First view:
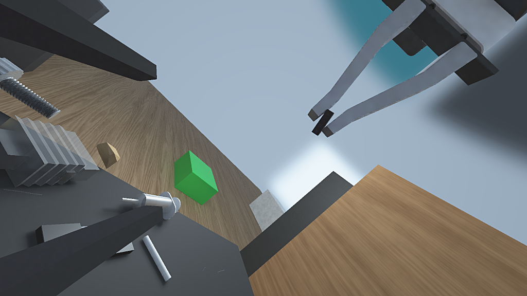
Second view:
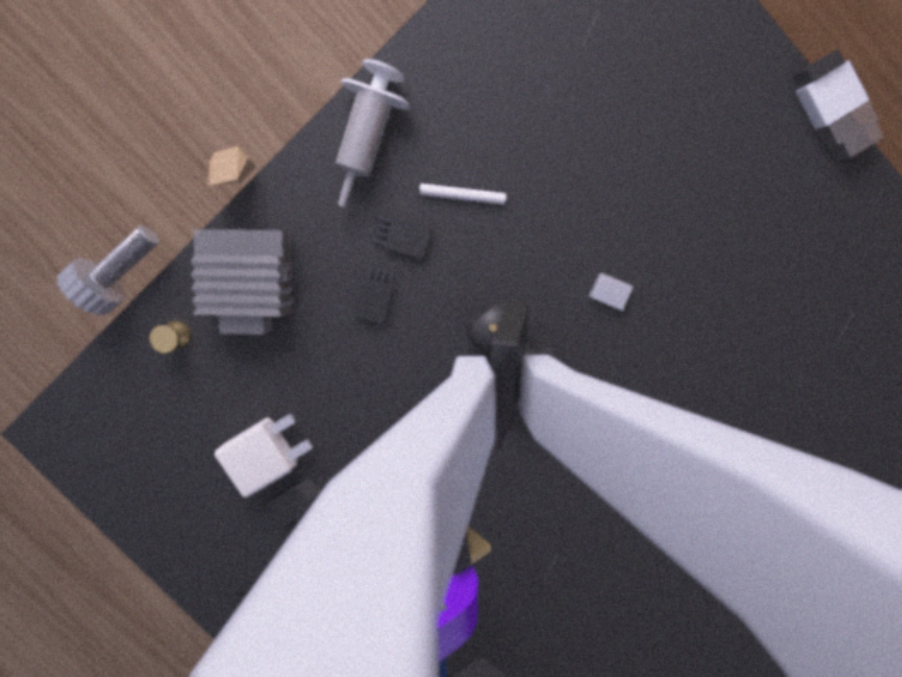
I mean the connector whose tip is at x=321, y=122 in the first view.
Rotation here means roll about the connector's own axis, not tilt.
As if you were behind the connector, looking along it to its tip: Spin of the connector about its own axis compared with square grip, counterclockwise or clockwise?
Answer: Clockwise
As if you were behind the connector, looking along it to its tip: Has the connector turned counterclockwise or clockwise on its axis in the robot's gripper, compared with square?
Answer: Clockwise
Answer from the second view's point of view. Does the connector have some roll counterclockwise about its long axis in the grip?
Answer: No
